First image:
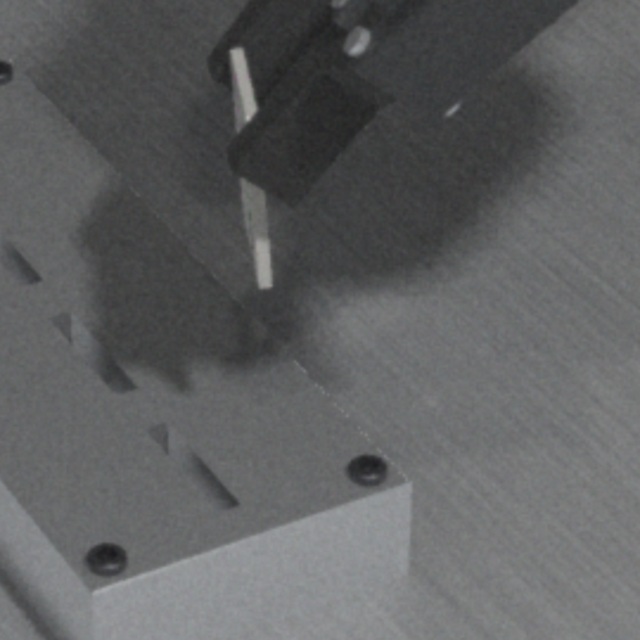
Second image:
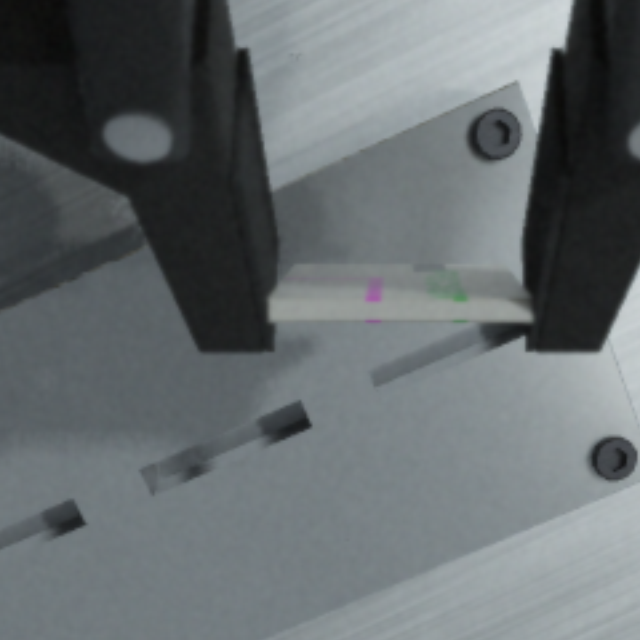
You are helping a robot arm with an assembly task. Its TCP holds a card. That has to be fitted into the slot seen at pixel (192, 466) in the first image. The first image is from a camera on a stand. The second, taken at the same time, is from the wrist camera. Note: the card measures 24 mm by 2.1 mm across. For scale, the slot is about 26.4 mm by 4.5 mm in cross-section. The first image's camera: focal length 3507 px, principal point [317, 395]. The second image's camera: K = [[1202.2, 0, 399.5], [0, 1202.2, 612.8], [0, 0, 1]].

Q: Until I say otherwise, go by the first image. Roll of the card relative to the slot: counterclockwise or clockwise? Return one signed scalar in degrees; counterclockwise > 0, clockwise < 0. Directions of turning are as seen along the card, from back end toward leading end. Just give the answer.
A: -23
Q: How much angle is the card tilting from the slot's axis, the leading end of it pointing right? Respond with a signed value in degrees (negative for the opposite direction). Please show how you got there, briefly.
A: Leading end at [257, 251]
30 mm back along its center line: [244, 93]
If it were straight, that would be at [259, 98]
The difference has a component of 14.4 px left
At about 6.18 px/mm, that's 14.4 / 6.18 = 2.3 mm
Its back end leans asin(2.3 / 30) = 4° that way, so its leading end points right
Answer: 4
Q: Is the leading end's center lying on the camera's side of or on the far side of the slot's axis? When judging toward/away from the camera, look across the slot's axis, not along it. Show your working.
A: Leading end at [257, 251], slot at [192, 466]
Gap along the axis ≈ 36.1 mm
Pushed straight in, it lands at [255, 423]
Its miss has a component of 42.6 px away from the camera
Scale that way ≈ 3.57 px/mm
Offset = 42.6 / 3.57 = 11.9 mm
Answer: Far side
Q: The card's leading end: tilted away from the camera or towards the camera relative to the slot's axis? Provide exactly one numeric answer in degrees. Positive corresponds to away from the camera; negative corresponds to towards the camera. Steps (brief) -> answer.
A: If it were straight, the card would be seen about 55° from end-on
It's seen about 59° from end-on
Its back end leans 59 - 55 = 4° away from the camera, so its leading end points towards the camera
Answer: -4
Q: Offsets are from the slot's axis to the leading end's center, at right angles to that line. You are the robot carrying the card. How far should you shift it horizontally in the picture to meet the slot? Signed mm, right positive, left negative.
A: -10.9 mm
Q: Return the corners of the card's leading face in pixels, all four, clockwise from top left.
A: [243, 216], [255, 215], [272, 288], [259, 289]
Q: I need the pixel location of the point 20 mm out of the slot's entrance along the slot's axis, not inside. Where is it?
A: [192, 371]
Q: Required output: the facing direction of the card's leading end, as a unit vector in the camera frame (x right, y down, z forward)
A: [0.06, 0.83, 0.55]
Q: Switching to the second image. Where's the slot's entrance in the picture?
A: [455, 349]
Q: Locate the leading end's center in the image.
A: [399, 272]
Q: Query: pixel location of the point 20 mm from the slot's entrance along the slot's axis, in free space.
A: [472, 363]
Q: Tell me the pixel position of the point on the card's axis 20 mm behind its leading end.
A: [399, 294]
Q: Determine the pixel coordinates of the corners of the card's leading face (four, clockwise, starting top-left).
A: [295, 263], [504, 263], [503, 282], [296, 282]
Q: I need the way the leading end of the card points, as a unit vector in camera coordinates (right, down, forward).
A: [0.00, -0.37, 0.93]
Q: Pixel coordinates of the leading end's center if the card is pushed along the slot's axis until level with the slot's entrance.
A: [382, 263]
